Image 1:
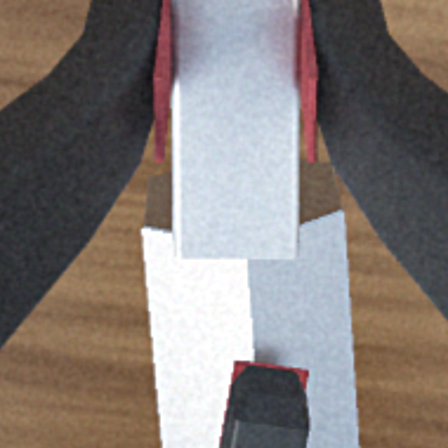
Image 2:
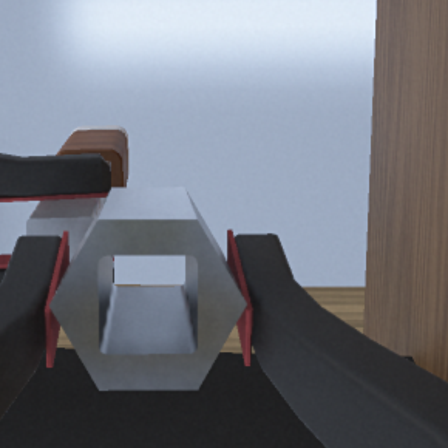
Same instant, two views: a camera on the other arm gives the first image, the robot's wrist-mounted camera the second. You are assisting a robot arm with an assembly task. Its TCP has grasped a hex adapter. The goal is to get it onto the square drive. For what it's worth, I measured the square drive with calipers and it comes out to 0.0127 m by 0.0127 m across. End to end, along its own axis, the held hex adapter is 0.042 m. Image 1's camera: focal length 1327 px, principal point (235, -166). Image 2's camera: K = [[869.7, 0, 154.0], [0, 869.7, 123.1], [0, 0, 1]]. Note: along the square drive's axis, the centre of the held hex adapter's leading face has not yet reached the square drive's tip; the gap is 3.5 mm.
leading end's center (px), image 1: (241, 193)
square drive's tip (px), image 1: (235, 229)
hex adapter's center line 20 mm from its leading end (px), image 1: (254, 349)
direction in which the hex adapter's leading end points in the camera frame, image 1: [-0.07, -0.98, -0.17]
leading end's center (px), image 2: (148, 250)
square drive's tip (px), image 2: (61, 251)
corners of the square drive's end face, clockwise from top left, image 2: (25, 218), (95, 216), (97, 284), (28, 286)
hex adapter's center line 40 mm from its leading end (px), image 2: (148, 301)
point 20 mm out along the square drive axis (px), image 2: (49, 282)
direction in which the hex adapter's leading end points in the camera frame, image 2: [0.00, -0.03, 1.00]
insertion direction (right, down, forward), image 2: [-0.01, -0.10, 0.99]
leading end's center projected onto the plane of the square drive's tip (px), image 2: (148, 245)
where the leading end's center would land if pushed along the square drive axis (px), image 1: (241, 165)
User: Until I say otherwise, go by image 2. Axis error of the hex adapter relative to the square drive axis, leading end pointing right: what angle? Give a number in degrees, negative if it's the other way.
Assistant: 0
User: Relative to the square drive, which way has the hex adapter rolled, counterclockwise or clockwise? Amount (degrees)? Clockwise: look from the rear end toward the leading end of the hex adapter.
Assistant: clockwise, 1°
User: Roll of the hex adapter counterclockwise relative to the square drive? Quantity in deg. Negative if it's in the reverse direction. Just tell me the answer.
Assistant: -1
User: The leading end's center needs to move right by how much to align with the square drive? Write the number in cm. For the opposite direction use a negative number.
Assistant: -1.60
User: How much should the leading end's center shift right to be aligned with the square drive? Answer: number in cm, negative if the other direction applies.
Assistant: -1.60
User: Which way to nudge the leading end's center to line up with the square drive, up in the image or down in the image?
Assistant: down
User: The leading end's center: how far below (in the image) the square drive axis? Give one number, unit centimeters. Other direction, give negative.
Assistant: -0.11
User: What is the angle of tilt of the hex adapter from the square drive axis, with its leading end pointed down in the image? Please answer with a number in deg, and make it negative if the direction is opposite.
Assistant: 4
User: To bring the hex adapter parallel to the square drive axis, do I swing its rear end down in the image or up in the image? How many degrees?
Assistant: down, 4°
